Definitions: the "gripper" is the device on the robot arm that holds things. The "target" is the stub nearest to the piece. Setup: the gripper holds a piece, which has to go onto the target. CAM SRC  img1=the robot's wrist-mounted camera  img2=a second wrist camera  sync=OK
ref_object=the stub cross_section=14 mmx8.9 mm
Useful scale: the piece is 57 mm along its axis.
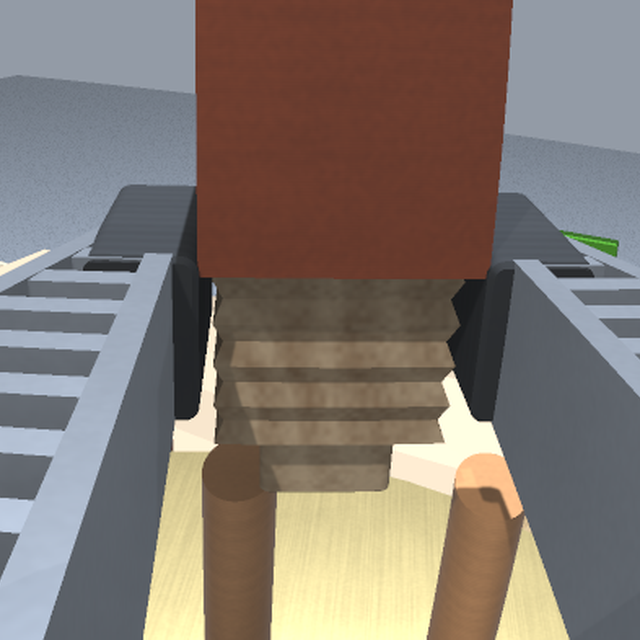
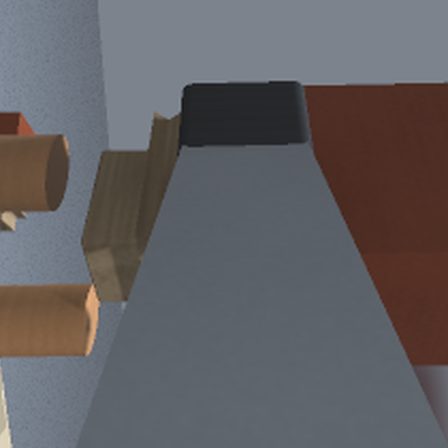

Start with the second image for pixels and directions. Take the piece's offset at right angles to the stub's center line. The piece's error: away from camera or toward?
Away from the camera.
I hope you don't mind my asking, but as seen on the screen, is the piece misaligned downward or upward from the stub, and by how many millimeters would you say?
Downward, 8 mm
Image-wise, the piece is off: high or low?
Low
